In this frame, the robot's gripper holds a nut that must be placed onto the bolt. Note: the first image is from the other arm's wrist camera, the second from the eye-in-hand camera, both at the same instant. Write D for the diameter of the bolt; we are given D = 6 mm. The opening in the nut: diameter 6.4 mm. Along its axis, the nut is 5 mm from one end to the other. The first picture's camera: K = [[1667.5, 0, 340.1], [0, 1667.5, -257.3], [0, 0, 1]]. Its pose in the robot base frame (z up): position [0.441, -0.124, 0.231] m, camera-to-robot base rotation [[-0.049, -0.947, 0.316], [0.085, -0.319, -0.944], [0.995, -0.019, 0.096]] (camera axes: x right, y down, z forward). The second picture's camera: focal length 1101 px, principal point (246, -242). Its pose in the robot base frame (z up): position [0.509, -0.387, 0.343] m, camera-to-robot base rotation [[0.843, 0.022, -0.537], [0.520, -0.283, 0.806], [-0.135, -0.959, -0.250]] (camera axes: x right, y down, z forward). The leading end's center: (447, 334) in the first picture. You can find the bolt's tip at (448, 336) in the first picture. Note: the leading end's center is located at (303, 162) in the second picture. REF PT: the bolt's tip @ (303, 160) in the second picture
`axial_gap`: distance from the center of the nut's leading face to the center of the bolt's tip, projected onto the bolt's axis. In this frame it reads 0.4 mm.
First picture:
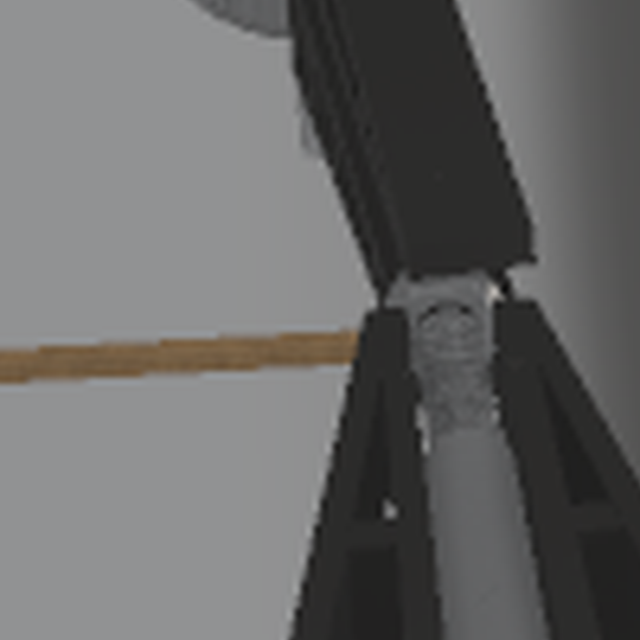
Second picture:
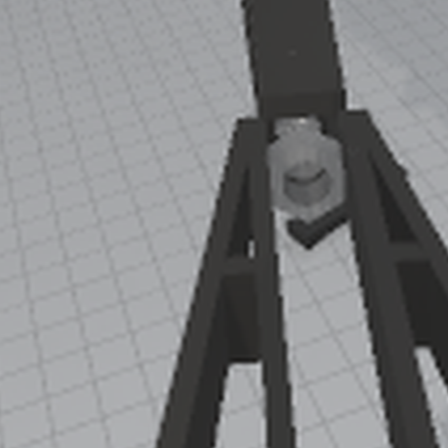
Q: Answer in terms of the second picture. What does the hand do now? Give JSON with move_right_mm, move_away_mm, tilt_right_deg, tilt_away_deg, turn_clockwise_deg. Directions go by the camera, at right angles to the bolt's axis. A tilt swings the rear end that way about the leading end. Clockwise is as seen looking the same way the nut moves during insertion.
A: {"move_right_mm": 0.0, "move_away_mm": 0.0, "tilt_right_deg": 0, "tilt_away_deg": 0, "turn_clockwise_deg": 0}
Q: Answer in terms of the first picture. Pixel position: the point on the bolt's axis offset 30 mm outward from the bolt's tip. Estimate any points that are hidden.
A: (422, 163)
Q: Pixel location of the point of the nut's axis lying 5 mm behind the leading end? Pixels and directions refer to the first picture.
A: (442, 301)
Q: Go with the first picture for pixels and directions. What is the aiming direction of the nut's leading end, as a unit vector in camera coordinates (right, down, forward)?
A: [0.03, 0.27, -0.96]
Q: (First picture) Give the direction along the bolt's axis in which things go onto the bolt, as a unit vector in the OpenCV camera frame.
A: [0.03, 0.27, -0.96]
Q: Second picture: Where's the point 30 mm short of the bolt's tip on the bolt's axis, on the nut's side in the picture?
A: (327, 312)
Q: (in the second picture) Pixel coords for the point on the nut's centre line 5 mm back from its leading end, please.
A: (306, 183)
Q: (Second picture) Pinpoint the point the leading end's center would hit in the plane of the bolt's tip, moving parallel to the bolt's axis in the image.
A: (303, 160)
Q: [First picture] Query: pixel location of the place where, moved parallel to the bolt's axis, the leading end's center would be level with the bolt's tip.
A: (448, 337)
